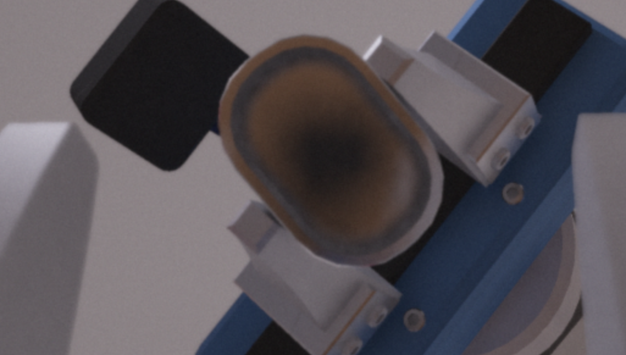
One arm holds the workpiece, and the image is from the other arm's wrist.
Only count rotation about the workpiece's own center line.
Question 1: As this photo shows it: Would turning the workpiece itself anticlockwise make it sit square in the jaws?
yes

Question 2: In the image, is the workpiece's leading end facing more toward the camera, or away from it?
toward

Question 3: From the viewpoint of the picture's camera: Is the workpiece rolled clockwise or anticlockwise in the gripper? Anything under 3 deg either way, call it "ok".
clockwise

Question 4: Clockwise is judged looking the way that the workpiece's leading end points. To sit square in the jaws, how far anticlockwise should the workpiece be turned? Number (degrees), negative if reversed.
-11.8

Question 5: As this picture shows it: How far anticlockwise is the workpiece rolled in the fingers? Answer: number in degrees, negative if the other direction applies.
-11.8
